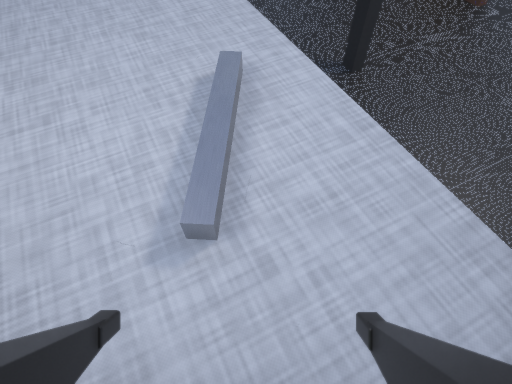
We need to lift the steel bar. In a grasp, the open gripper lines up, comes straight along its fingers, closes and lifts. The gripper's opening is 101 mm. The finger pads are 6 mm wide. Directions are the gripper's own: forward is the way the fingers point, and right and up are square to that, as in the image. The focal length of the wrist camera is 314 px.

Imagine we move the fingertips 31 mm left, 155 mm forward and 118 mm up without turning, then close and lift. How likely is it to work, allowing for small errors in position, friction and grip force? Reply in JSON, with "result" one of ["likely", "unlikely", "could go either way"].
{"result": "likely"}

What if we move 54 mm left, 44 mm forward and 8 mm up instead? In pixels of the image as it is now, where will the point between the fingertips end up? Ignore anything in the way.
(149, 276)

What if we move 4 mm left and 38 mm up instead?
(229, 233)

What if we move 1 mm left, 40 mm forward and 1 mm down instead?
(241, 293)

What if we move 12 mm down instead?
(237, 348)
